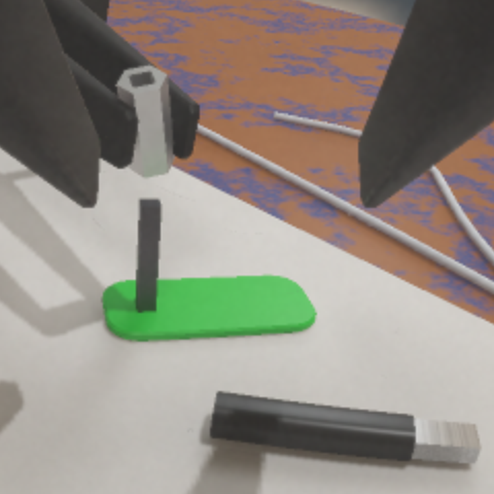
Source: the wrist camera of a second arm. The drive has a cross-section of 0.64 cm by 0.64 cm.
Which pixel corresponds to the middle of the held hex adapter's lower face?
[151, 163]
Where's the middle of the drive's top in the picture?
[150, 202]
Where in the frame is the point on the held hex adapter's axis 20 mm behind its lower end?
[145, 110]
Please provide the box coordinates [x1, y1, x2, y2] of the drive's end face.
[139, 198, 162, 207]
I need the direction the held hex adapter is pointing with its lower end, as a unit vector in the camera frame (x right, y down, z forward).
[0.02, 0.74, 0.68]
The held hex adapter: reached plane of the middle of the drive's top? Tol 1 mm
no
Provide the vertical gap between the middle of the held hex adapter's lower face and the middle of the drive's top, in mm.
12.4
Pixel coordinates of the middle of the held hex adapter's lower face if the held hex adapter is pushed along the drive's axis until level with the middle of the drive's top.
[149, 200]
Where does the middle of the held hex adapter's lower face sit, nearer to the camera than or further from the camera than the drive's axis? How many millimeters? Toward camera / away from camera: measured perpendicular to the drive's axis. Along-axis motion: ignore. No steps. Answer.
1.5 mm further
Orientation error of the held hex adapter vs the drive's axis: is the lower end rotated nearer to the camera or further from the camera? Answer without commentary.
further
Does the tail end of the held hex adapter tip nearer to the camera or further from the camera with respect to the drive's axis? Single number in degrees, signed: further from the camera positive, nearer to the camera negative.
-19
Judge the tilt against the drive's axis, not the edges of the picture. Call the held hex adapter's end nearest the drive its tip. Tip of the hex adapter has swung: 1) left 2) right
2
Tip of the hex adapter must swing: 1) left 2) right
1
